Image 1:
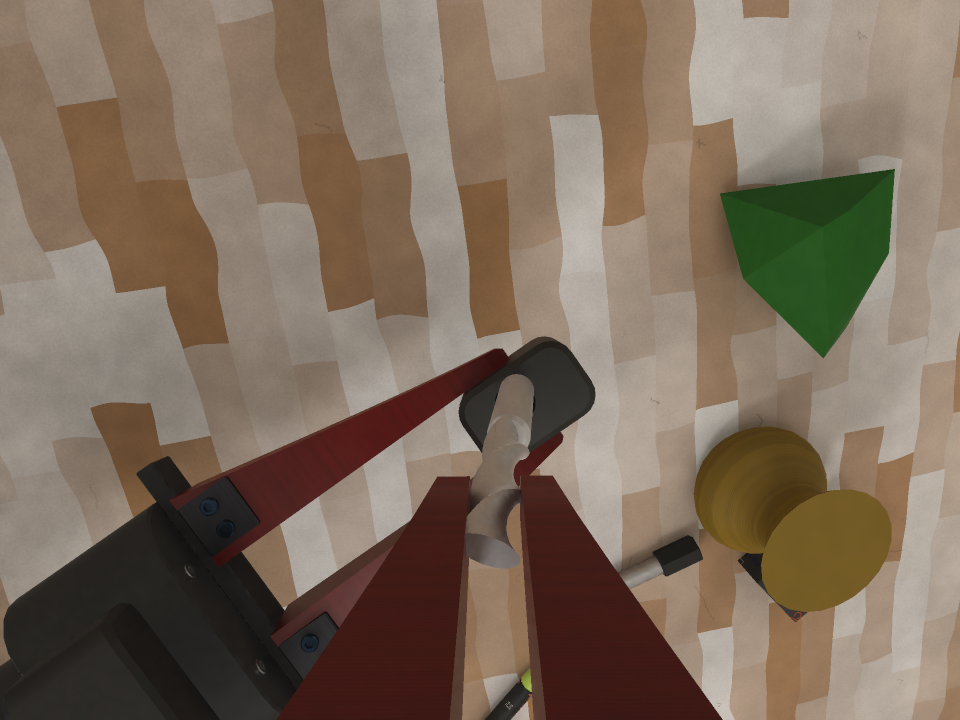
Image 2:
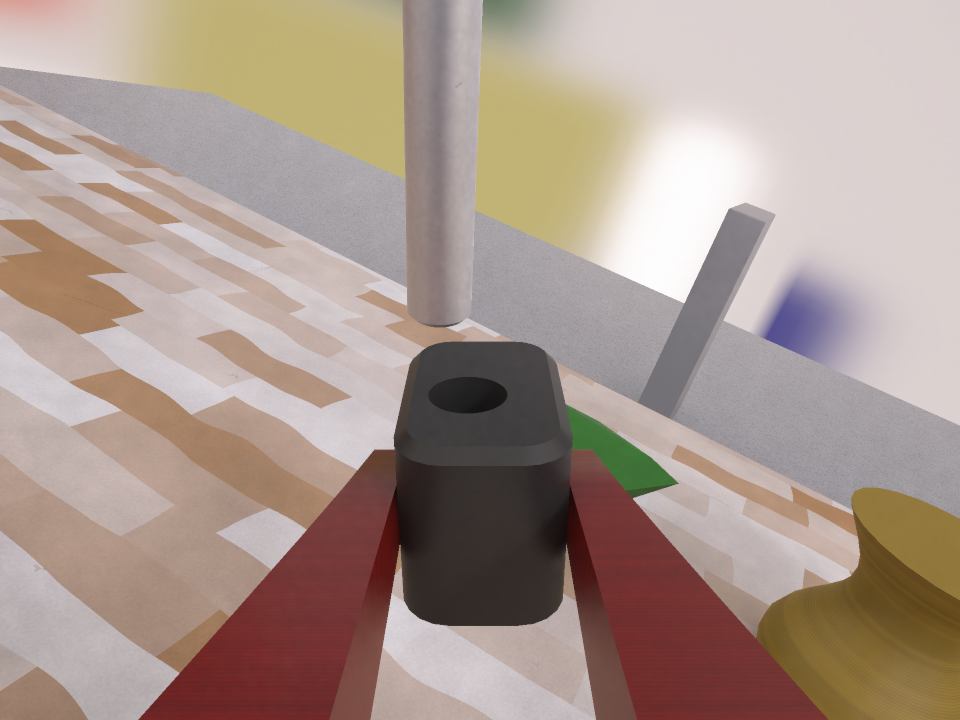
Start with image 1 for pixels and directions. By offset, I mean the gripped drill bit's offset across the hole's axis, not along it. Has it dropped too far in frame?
No
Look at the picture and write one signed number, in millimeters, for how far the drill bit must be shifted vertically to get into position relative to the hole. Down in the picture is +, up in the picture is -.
+5 mm
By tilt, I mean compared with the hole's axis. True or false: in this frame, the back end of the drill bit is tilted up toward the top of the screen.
False
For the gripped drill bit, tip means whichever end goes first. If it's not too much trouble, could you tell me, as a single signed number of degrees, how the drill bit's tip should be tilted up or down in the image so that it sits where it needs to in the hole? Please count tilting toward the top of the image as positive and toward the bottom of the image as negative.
-6°
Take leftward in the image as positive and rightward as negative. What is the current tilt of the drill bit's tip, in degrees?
-4°
